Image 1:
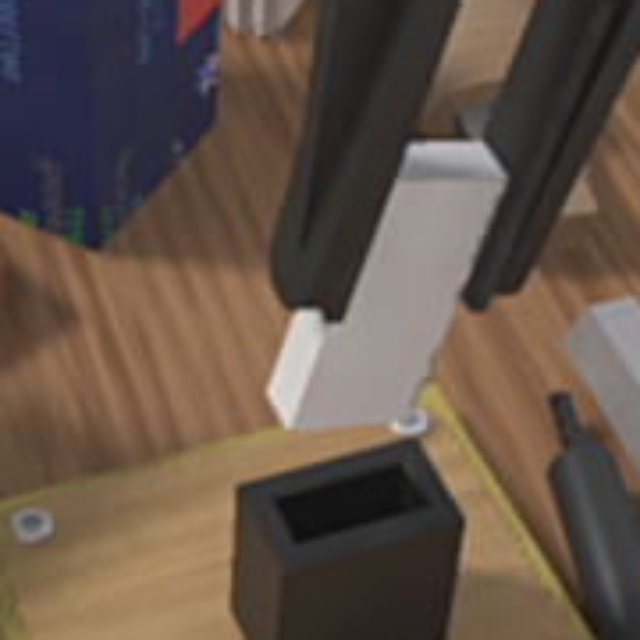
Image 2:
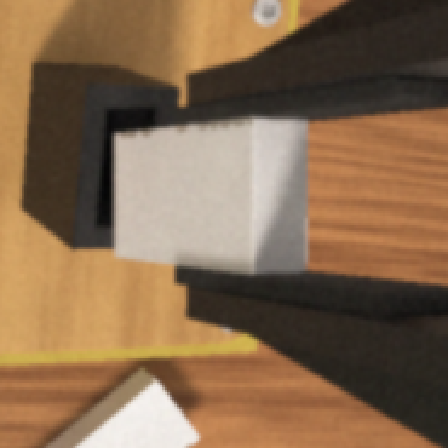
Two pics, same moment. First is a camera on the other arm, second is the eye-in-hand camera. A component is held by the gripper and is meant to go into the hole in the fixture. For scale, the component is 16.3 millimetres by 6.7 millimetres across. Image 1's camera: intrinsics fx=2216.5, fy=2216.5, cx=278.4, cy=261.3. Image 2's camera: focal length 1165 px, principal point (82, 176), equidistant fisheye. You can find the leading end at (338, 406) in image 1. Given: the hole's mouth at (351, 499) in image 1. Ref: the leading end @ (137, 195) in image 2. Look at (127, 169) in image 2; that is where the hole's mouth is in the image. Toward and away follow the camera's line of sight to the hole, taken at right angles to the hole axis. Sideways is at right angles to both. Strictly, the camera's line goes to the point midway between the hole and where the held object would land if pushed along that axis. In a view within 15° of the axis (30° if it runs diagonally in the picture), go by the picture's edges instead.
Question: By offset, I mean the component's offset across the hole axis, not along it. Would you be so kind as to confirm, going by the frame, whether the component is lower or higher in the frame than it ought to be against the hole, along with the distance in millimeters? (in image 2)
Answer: Lower, 3 mm
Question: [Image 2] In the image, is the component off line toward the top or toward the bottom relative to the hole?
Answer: Toward the bottom
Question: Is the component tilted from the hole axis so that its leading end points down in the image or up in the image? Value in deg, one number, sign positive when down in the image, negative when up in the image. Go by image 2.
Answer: 11.9
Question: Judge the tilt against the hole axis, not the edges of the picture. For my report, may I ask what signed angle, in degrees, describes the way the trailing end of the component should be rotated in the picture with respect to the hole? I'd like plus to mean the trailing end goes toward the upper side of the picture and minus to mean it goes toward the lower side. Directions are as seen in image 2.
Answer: -11.9°
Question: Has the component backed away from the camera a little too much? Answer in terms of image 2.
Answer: No
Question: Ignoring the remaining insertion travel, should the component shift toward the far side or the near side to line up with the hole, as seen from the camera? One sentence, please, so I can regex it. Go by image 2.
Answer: It should shift toward the far side.
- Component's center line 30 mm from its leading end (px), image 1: (412, 212)
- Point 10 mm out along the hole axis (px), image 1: (356, 444)
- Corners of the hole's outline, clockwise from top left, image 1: (273, 495), (402, 459), (428, 503), (297, 541)
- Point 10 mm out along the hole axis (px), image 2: (155, 184)
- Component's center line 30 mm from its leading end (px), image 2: (247, 196)
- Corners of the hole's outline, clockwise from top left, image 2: (108, 109), (157, 111), (145, 226), (97, 226)
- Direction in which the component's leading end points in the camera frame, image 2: [-0.36, 0.01, 0.93]
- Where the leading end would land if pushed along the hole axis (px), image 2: (101, 174)
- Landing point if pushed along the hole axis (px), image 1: (331, 478)
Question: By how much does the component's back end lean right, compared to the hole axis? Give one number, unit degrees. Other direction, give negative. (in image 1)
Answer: 11.7
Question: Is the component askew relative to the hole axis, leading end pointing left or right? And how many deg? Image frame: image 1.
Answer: Left, 11.7°
